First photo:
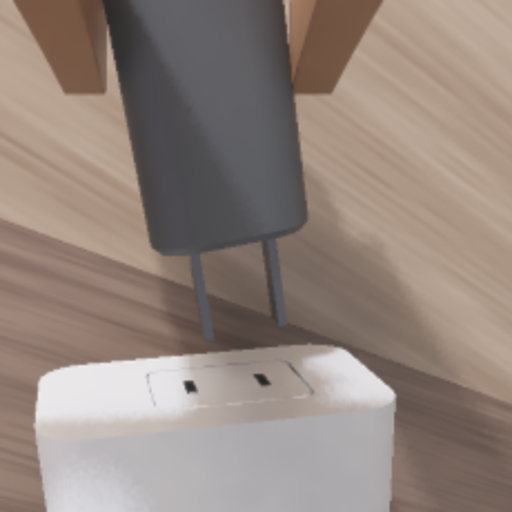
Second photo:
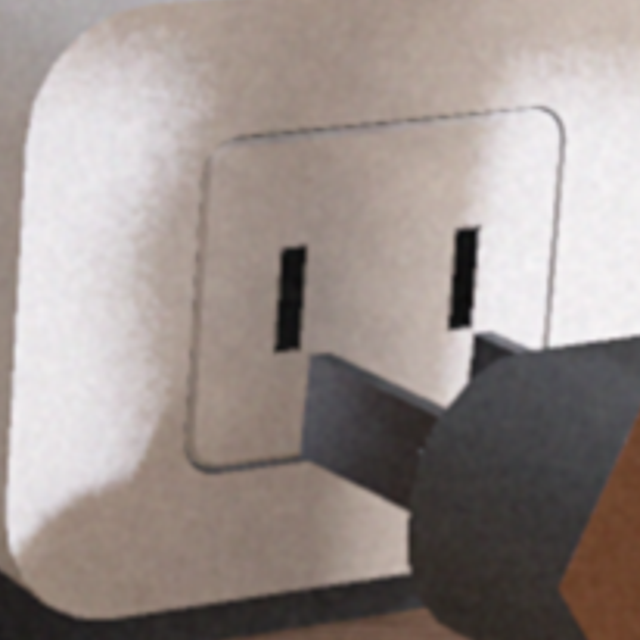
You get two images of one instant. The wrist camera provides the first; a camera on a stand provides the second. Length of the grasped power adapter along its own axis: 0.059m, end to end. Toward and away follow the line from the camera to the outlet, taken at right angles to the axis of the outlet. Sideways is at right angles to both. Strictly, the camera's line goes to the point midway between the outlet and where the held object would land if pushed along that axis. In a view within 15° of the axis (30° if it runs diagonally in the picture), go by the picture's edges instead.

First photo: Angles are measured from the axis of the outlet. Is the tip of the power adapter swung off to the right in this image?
Yes.
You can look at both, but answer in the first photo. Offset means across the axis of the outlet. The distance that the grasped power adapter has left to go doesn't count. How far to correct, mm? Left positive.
3.4 mm
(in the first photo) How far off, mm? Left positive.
-3.4 mm
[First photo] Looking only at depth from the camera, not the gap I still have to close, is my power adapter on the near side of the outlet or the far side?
It's on the far side.
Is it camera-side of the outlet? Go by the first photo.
No.
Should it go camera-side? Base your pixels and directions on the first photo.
Yes.
